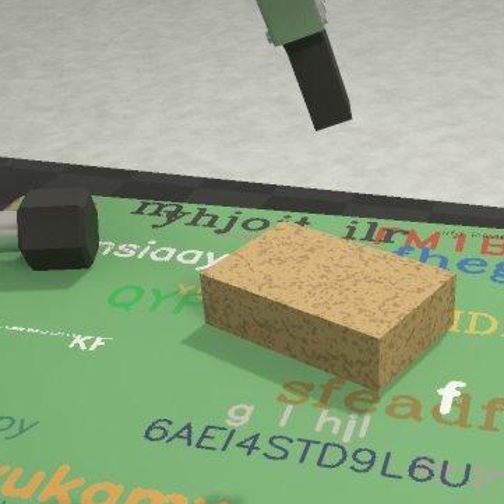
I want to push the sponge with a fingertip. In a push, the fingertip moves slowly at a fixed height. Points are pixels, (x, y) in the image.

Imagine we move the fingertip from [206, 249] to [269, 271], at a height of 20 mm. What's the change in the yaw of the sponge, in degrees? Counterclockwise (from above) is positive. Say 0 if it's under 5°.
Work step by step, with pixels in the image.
In the image, it goes mostly right.
The center of mass is at [327, 298]. Projected to the push's height, it's at [326, 291].
The push's line passes through the center of mass.
Pushing right, through the center of mass, slides it with almost no turn.
Answer: 0
